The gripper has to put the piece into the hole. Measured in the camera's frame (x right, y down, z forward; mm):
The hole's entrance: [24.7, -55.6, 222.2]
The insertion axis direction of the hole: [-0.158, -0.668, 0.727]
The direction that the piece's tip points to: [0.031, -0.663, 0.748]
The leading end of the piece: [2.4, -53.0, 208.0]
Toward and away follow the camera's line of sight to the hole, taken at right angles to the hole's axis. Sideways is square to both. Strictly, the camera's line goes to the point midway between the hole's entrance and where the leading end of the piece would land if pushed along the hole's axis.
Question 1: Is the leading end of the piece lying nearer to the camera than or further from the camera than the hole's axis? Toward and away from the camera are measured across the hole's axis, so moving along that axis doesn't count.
nearer
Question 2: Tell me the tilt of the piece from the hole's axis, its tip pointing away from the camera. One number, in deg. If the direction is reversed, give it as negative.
5.2
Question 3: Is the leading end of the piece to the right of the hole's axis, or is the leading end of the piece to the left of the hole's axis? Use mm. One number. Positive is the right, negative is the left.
-19.2
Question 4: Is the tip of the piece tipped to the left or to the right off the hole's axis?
right
